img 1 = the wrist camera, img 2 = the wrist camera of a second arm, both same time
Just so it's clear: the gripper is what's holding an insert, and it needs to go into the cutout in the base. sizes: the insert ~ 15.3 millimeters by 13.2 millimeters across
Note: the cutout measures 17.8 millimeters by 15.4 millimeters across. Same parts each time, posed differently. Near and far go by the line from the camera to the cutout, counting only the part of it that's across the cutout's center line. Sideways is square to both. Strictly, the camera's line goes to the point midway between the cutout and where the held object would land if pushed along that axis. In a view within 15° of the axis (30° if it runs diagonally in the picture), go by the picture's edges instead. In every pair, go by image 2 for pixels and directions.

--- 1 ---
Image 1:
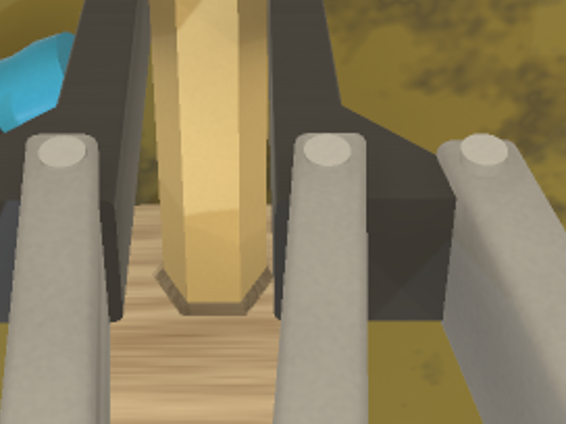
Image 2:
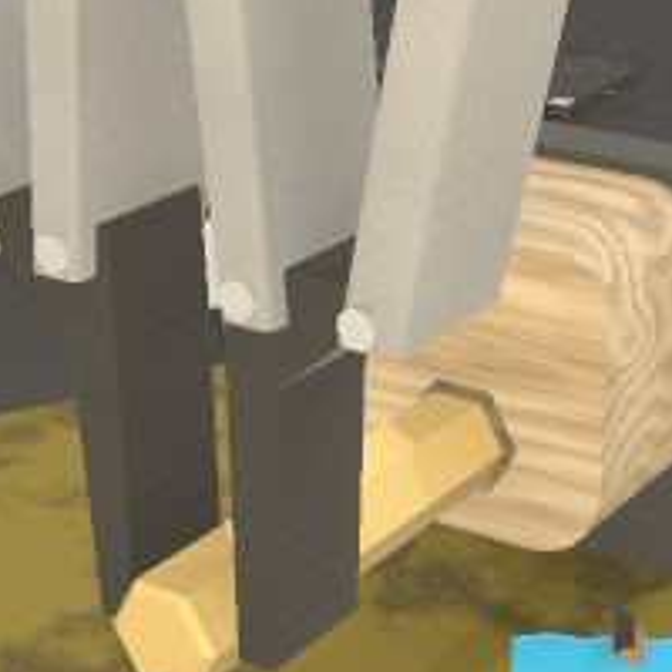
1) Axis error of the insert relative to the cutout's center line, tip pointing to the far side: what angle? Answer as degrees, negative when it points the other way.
0

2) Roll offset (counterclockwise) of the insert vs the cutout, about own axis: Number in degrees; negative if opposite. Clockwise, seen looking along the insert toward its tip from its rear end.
0

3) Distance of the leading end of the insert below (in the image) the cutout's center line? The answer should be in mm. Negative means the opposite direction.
0

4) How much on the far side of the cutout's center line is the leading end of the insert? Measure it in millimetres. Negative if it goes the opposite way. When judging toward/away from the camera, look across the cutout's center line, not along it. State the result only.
0

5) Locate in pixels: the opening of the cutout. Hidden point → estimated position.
(460, 437)

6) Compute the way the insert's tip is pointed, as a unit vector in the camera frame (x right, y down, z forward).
[0.49, -0.35, 0.79]

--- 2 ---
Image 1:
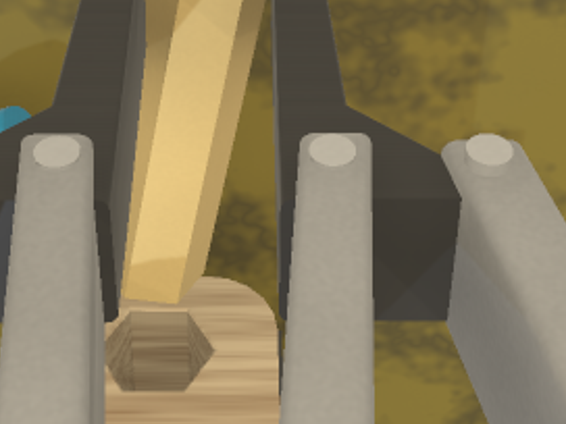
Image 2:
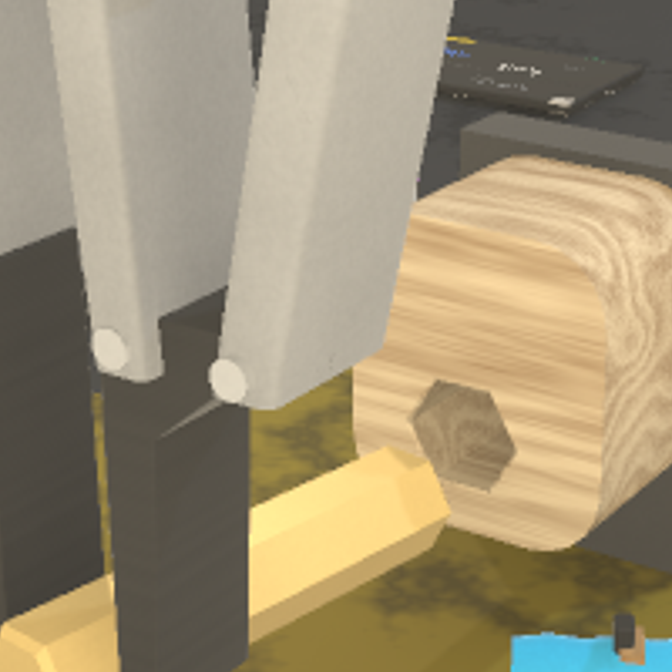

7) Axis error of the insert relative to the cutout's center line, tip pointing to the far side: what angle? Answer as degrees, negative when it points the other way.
-7

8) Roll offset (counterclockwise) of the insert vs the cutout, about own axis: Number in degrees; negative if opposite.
+1

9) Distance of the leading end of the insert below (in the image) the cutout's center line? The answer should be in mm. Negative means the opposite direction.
+3

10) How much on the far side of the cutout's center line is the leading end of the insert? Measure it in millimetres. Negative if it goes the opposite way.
+2

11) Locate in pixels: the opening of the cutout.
(460, 437)

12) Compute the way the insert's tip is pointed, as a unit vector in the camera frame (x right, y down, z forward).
[0.63, -0.31, 0.71]

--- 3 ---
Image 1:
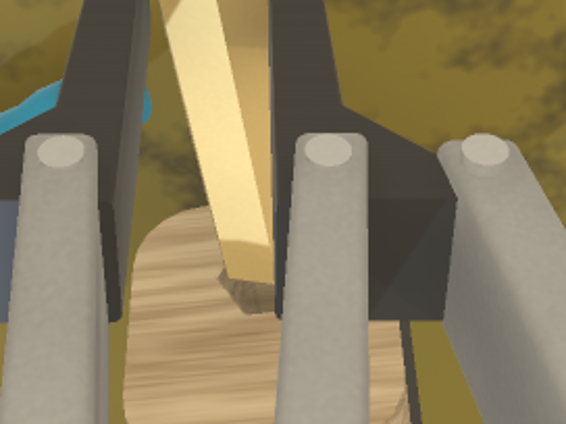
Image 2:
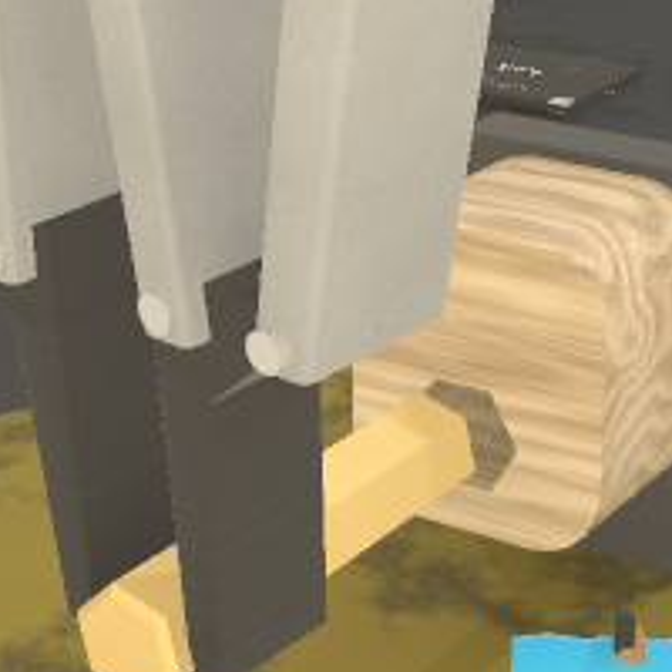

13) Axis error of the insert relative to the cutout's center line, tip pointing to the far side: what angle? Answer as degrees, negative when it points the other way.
+1

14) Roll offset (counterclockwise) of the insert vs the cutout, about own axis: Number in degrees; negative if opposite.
-17

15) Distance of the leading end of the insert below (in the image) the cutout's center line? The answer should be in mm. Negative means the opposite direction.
-2

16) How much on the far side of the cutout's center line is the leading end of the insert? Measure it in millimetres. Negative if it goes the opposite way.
-2

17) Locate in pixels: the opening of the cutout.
(460, 437)

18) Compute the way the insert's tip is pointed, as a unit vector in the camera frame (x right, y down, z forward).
[0.48, -0.34, 0.81]

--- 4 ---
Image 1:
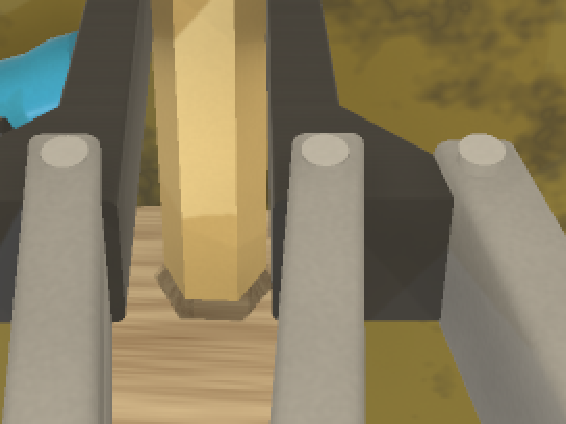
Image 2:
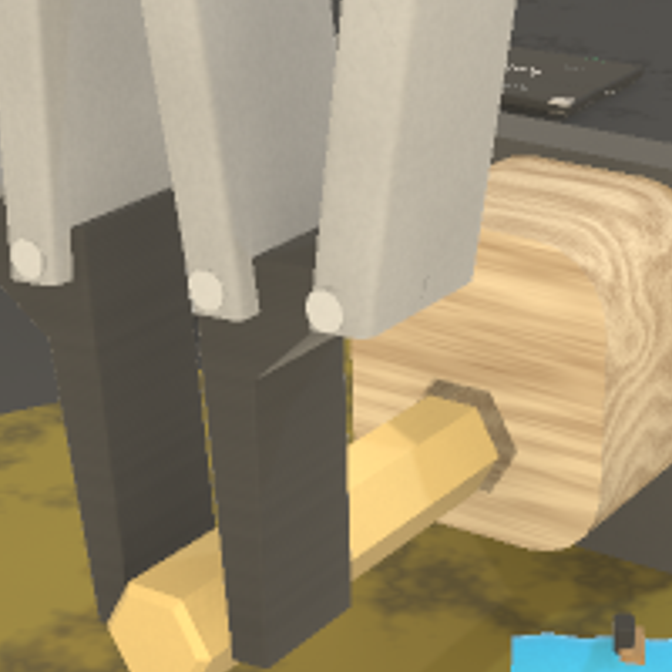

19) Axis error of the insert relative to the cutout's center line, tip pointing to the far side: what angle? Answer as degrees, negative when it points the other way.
0

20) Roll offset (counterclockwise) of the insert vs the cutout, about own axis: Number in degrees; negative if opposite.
0

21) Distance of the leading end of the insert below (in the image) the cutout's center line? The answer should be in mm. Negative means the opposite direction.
0

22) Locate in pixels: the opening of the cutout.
(460, 437)

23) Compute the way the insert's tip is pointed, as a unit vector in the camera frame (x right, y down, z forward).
[0.49, -0.35, 0.80]

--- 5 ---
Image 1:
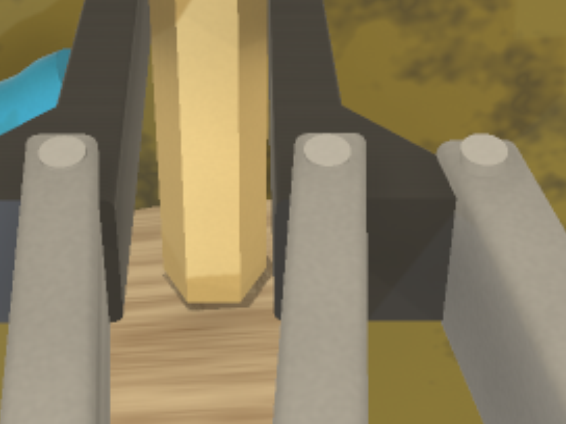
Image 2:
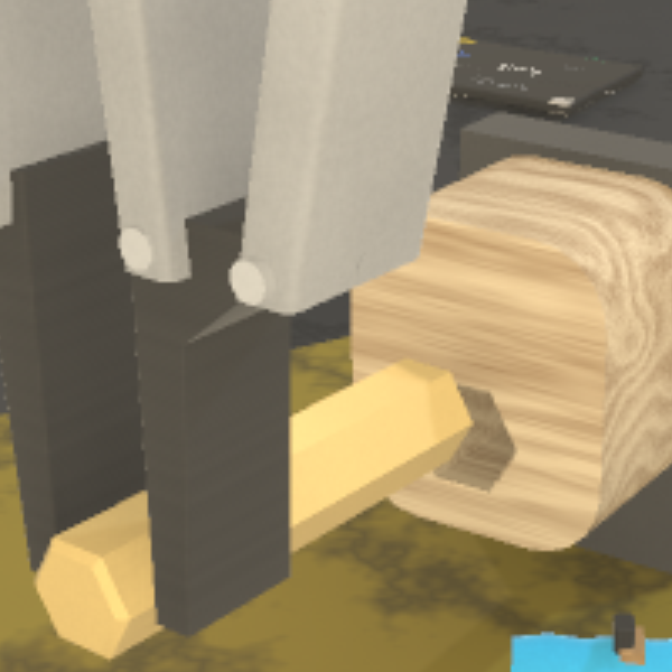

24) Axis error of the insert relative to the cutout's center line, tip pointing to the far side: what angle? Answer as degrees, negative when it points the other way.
-4

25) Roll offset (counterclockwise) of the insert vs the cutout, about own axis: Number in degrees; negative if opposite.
0

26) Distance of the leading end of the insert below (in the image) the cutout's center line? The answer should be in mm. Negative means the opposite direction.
-6

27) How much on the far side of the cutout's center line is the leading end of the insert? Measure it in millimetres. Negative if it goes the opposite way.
-5

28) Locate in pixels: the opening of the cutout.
(460, 437)

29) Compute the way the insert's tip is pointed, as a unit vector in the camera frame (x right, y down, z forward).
[0.57, -0.34, 0.75]

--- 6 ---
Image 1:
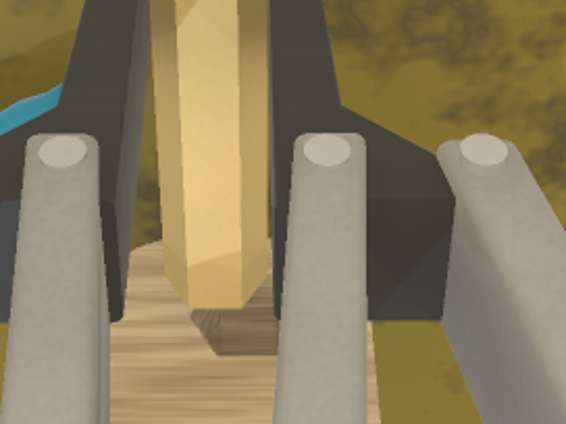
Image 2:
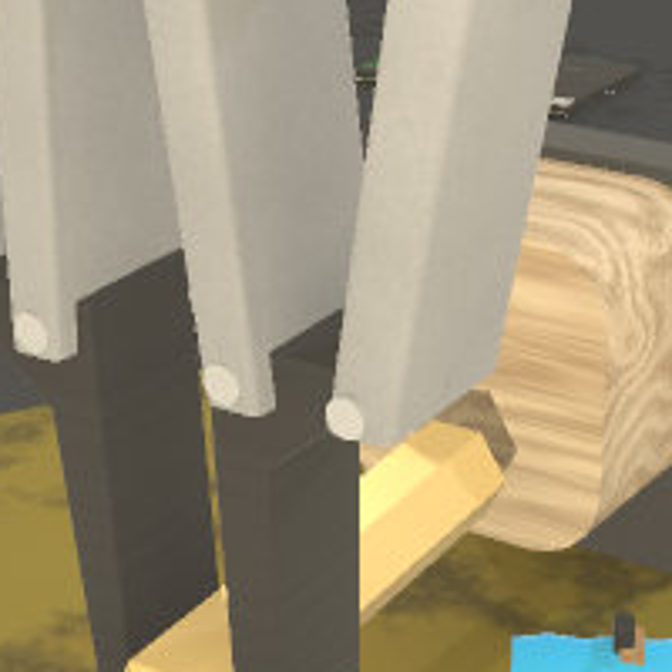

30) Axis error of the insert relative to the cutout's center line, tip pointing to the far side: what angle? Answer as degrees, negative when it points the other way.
-3

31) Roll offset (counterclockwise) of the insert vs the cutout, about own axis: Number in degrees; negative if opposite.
0

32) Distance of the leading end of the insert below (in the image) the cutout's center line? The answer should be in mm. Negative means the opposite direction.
+3

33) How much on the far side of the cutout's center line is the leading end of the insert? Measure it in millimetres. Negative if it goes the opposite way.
-3

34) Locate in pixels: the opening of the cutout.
(460, 437)

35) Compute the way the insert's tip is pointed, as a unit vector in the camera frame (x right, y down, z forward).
[0.49, -0.42, 0.76]
